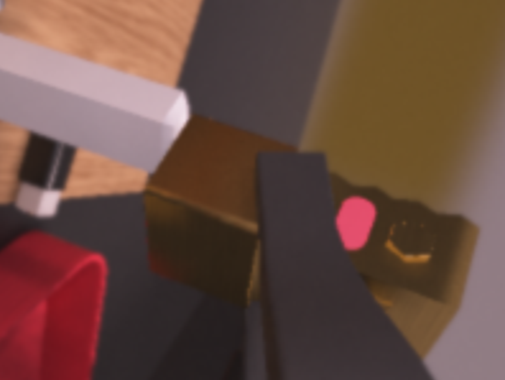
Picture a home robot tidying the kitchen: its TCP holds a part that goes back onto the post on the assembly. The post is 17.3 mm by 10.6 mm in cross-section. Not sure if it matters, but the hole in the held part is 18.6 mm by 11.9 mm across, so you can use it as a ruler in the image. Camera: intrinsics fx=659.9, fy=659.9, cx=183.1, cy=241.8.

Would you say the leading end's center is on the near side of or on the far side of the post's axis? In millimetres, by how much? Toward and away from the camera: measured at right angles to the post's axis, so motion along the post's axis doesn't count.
Near side, 8.8 mm

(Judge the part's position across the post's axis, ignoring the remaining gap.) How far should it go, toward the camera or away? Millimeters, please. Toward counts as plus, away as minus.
-8.8 mm

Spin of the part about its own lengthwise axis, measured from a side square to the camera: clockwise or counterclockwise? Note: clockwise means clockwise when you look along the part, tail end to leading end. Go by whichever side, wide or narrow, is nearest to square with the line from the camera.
Clockwise

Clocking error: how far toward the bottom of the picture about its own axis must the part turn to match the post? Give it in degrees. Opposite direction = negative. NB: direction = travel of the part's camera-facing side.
-0.8

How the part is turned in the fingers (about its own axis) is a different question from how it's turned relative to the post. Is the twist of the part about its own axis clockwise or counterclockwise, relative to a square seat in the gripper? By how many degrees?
0.0°
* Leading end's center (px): (170, 195)
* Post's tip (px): (181, 138)
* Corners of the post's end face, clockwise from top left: (187, 106), (186, 149), (174, 168), (174, 126)
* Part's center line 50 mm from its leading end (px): (406, 281)
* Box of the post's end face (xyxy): [174, 106, 187, 168]
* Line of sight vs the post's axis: 72.9°
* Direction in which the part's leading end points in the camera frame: [-0.91, -0.34, 0.24]
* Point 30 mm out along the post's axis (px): (310, 182)
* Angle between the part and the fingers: 65.1°
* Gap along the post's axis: 4.5 mm
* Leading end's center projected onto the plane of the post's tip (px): (150, 188)
